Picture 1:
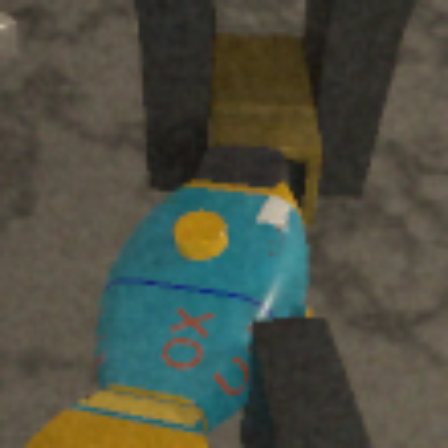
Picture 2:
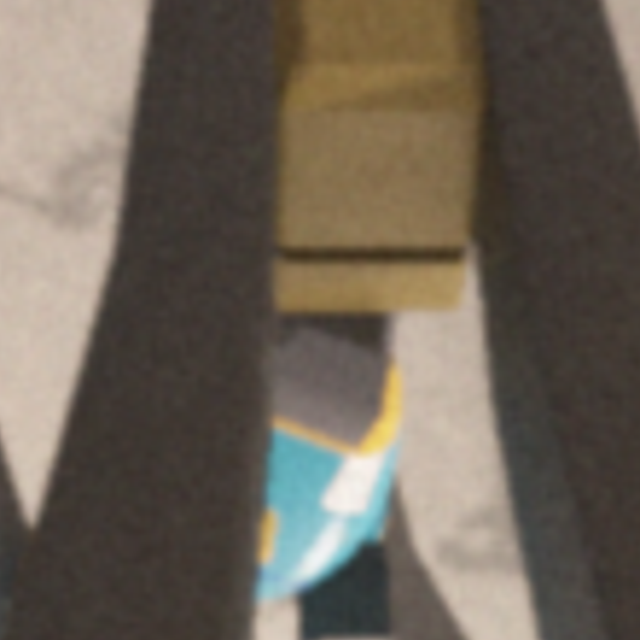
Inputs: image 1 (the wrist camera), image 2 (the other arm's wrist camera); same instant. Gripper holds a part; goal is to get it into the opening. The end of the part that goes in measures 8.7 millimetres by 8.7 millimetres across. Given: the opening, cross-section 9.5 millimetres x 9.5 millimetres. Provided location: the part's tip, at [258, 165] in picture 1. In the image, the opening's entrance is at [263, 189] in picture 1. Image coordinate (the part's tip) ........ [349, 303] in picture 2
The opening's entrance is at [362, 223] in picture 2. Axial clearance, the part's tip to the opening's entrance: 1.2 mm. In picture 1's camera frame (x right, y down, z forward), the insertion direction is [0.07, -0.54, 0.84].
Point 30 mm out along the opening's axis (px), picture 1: [285, 401]
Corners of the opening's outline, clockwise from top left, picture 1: [225, 157], [308, 160], [300, 221], [220, 217]
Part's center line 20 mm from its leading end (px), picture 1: [206, 286]
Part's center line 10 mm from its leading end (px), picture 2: [297, 377]
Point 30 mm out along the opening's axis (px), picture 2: [348, 443]
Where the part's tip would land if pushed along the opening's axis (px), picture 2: [350, 293]
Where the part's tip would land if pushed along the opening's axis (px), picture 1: [257, 158]
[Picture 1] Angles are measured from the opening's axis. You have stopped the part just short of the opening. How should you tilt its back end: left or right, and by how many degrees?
Right, 19°
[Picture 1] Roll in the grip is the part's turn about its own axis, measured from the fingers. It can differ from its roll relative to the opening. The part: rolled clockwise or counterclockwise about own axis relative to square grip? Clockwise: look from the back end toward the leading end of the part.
Counterclockwise
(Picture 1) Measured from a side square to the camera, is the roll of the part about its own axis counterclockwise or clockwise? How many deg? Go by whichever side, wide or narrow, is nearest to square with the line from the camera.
Counterclockwise, 24°
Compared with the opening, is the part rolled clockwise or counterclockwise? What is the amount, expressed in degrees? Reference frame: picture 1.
Counterclockwise, 12°
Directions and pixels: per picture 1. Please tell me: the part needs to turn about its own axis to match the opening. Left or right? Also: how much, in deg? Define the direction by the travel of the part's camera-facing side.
Right, 12°
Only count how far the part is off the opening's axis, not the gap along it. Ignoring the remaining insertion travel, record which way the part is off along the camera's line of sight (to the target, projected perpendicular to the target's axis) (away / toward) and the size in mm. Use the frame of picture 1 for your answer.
Toward, 4.9 mm
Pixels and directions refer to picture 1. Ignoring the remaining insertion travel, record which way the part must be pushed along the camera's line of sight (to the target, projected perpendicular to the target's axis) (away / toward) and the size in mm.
Away, 4.9 mm
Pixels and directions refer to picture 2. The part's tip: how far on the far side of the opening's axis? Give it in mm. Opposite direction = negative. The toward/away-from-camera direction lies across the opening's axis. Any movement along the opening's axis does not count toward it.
-4.9
